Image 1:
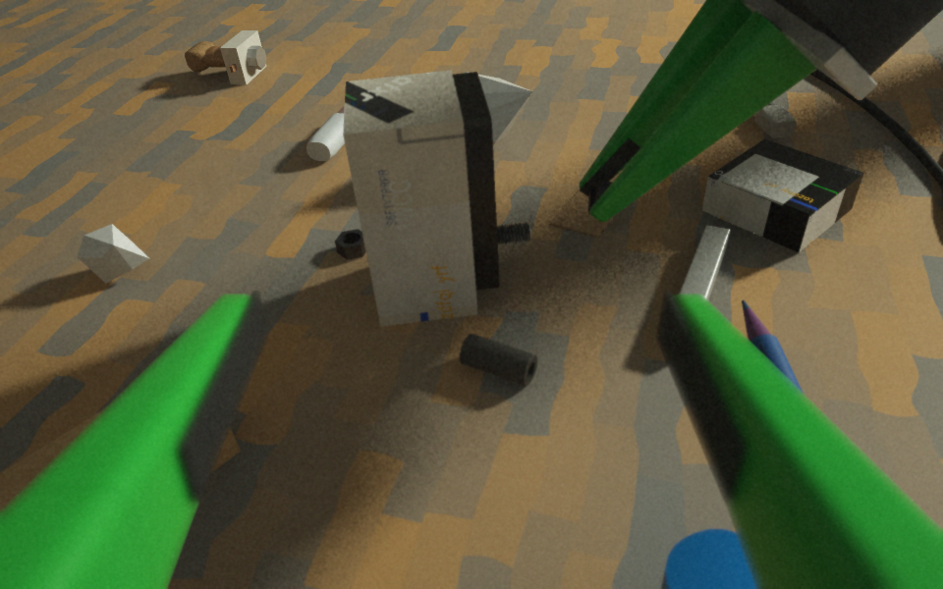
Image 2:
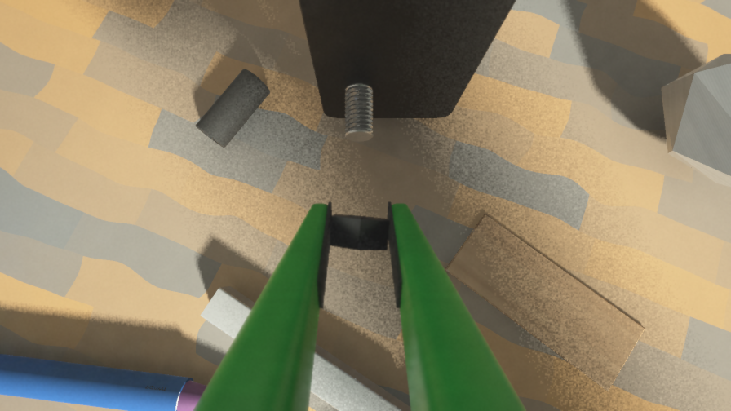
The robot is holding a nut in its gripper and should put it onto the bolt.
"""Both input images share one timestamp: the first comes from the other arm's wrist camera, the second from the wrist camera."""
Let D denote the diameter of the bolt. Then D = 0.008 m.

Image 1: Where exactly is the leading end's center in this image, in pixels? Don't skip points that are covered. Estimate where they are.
(592,197)
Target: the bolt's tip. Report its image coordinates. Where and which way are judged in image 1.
(530,231)
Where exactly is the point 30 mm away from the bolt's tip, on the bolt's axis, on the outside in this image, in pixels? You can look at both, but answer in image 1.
(606,222)
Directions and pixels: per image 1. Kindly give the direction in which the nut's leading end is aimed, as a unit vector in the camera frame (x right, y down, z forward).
[-0.99, -0.08, -0.09]
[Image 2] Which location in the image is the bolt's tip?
(359,136)
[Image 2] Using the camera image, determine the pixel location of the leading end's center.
(360,216)
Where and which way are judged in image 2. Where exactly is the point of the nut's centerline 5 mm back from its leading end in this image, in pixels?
(359,238)
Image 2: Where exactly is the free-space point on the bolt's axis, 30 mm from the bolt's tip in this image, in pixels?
(358,246)
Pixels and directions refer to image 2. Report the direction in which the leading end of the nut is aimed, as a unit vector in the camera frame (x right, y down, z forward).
[0.08, -1.00, 0.00]
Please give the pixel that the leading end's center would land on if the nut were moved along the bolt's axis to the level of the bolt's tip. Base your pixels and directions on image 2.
(360,119)
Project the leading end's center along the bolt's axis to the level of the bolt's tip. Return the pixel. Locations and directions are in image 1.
(529,205)
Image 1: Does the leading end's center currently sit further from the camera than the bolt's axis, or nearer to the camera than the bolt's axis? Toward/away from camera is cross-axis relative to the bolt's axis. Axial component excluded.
nearer
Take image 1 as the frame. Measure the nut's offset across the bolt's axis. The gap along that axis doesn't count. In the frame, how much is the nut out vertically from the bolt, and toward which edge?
9.7 mm, toward the top edge
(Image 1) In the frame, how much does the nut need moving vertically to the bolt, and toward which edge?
9.7 mm, toward the bottom edge
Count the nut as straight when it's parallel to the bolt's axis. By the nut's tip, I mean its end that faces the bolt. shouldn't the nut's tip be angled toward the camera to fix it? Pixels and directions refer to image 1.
no
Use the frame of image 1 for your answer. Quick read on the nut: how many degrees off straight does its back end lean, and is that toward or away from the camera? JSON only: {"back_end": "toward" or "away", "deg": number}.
{"back_end": "away", "deg": 2}
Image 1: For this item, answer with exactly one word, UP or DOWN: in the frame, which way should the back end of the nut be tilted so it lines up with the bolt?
UP
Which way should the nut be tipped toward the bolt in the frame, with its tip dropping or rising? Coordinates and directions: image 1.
dropping
